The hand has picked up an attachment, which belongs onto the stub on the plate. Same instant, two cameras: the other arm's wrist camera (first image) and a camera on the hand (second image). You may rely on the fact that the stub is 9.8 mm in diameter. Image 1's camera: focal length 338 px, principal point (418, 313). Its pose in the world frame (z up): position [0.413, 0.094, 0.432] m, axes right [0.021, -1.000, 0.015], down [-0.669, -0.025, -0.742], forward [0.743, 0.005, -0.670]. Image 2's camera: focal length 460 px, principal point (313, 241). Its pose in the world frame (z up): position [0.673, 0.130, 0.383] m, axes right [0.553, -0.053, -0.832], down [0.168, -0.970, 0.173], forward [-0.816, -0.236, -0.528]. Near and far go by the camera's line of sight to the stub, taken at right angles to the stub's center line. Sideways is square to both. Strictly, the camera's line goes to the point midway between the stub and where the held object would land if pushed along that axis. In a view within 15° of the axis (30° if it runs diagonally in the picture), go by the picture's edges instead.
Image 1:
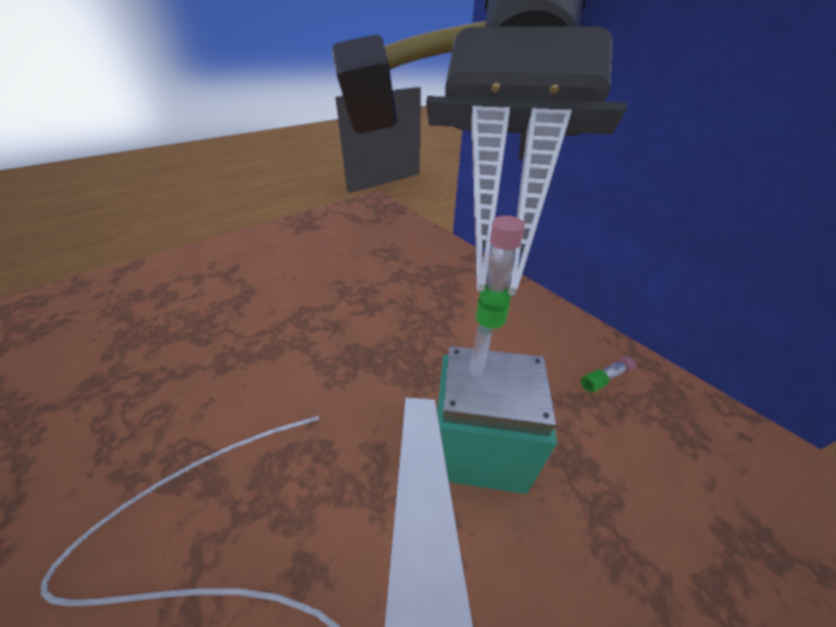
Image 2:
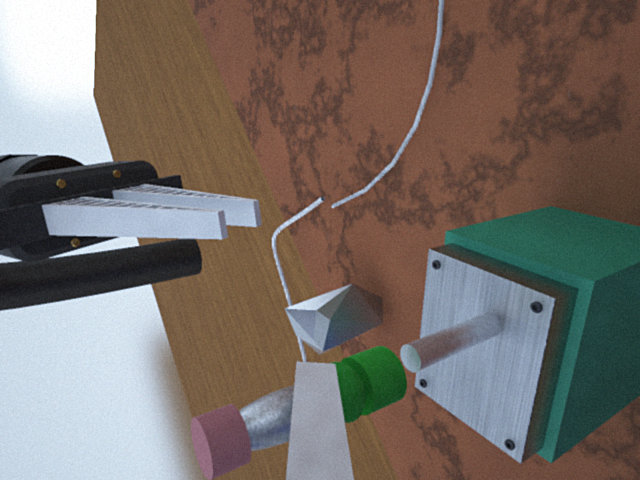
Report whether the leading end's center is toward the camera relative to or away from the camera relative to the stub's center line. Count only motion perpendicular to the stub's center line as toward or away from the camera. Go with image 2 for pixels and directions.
away

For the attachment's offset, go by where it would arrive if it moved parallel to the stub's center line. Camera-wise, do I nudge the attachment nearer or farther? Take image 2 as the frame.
nearer

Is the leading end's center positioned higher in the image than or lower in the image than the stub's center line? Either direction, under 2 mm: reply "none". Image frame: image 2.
none

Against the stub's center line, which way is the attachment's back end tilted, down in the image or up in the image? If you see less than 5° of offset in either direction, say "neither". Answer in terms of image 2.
neither

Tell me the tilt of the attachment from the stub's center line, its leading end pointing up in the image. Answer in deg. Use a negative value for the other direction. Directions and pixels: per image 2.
-1

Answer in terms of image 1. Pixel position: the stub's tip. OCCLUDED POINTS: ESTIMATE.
(484, 329)

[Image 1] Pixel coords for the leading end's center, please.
(490, 318)

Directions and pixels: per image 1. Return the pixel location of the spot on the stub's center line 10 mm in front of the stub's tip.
(487, 318)

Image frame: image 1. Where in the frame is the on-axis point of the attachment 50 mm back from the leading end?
(503, 249)

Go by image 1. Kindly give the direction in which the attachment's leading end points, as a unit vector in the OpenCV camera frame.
[0.01, 0.74, 0.67]

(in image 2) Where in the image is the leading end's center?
(387, 373)

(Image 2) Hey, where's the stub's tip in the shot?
(410, 358)

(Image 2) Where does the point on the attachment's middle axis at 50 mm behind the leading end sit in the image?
(252, 427)

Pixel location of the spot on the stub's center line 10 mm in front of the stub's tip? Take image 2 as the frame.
(388, 367)

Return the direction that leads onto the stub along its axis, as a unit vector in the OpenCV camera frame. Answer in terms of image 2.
[0.83, -0.17, 0.53]

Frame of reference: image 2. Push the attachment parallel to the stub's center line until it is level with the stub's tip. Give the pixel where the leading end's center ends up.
(409, 363)

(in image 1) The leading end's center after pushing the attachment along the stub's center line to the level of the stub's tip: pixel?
(488, 330)
